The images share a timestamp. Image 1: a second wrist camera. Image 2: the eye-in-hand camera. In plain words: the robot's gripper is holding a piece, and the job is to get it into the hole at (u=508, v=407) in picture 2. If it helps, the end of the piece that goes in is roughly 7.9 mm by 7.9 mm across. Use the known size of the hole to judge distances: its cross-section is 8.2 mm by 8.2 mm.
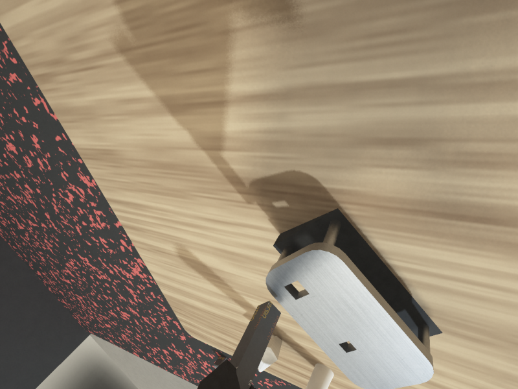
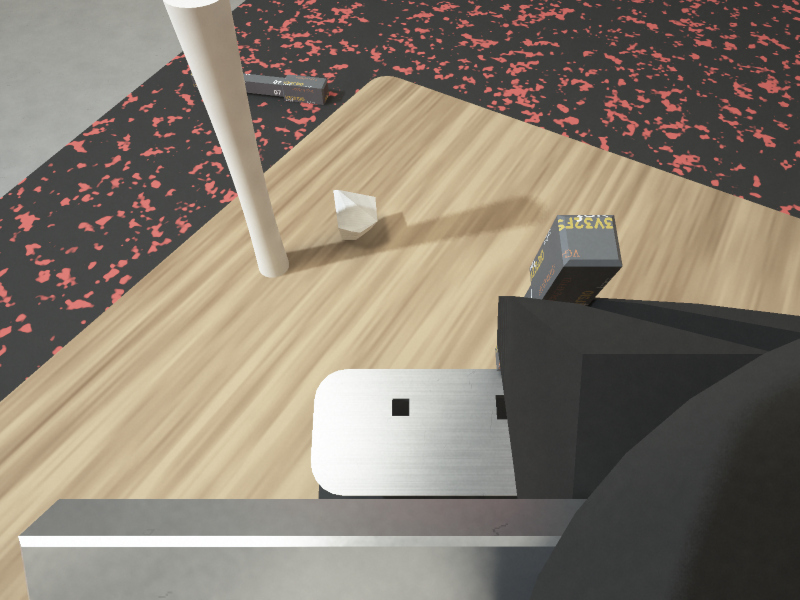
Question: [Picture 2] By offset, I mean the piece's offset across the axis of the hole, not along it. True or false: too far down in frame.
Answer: False

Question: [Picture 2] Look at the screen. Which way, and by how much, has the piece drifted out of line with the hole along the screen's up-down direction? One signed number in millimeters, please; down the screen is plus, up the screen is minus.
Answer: -15.1 mm

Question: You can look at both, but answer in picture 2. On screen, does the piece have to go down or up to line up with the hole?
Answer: Down
